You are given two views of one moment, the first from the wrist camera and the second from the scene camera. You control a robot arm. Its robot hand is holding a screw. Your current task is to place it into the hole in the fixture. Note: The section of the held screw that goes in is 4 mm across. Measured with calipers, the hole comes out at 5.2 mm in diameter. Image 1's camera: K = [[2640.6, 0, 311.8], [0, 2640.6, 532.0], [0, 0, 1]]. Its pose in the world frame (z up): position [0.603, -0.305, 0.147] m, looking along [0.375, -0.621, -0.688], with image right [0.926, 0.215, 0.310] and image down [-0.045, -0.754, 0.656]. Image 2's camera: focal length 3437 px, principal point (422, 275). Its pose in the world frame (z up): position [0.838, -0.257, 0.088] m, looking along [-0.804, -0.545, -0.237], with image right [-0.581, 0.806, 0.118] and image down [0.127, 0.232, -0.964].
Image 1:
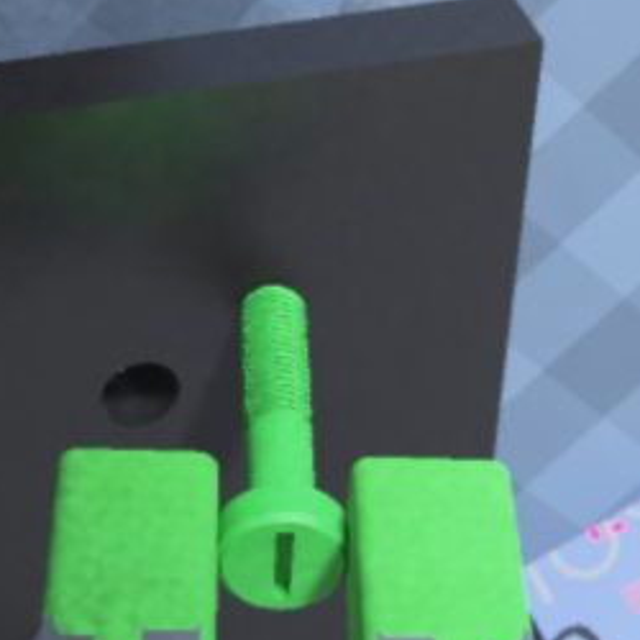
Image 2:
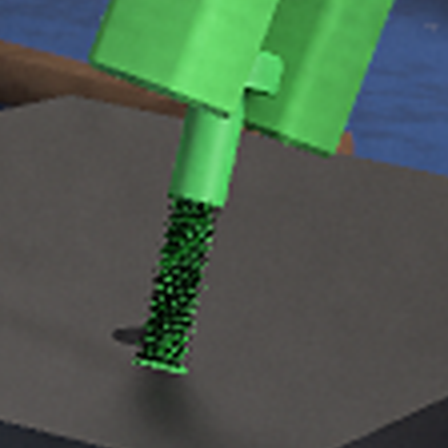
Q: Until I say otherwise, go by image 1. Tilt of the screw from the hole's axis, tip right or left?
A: Right

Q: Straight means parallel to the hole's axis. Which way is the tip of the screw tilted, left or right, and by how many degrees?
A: Right, 15 degrees

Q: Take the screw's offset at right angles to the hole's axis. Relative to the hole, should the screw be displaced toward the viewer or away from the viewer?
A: Away from the viewer

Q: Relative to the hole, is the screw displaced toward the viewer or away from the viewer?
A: Toward the viewer

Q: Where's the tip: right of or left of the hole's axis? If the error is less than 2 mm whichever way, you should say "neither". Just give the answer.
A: Right
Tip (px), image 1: (273, 309)
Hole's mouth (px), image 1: (140, 395)
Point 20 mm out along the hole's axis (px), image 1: (232, 611)
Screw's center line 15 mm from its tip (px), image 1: (279, 474)
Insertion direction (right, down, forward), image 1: [-0.31, -0.66, 0.69]
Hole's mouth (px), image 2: (147, 337)
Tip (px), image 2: (158, 368)
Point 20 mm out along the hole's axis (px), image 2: (175, 62)
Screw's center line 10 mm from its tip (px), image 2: (190, 225)
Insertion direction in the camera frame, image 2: [-0.12, 0.96, 0.24]
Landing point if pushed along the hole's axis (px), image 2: (157, 377)
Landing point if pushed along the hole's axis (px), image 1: (269, 303)
